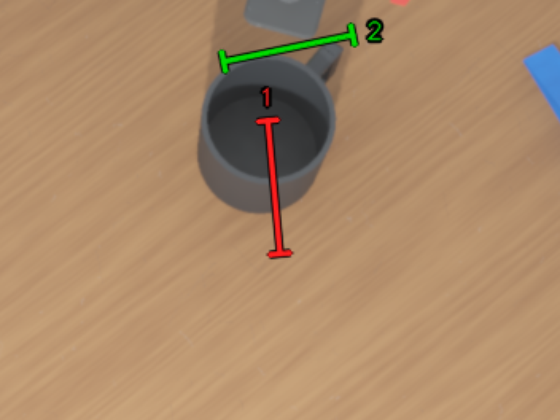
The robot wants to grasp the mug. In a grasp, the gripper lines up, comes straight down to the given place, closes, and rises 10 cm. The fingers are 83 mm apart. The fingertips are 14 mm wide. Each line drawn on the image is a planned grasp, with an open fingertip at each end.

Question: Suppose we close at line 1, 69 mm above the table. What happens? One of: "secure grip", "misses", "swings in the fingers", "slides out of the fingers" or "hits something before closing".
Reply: secure grip
